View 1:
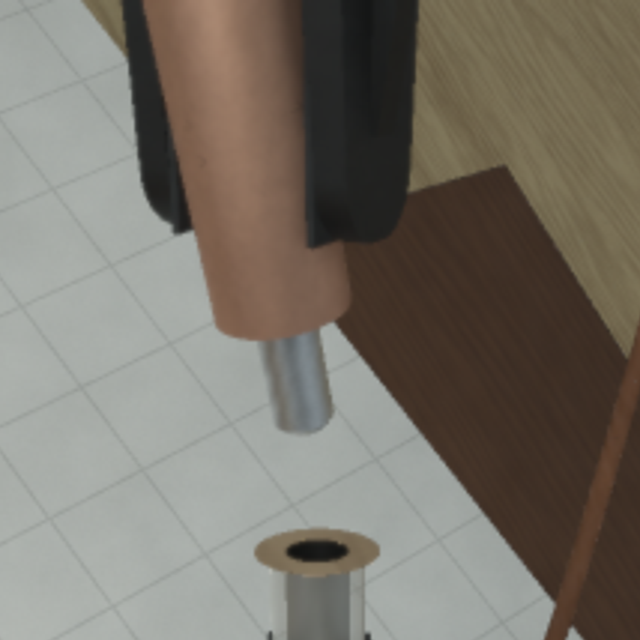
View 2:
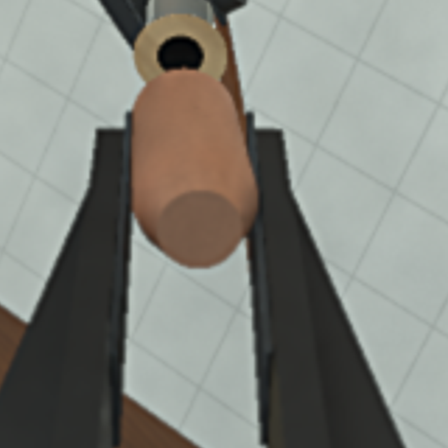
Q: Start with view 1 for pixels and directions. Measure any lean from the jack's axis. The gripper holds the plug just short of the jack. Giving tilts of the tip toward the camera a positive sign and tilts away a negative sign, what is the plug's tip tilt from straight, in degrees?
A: -10°
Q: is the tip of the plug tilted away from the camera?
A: yes
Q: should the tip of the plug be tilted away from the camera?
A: no
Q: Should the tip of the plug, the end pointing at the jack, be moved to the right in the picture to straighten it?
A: No
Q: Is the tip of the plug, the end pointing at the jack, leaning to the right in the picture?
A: Yes
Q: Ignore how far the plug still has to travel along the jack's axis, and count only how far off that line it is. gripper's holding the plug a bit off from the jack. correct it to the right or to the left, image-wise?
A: to the right
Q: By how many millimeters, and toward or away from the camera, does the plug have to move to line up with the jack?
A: 2 mm away from the camera.
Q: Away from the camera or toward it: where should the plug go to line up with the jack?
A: Away from it
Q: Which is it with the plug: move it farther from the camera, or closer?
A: Move it farther from the camera, 2 mm.
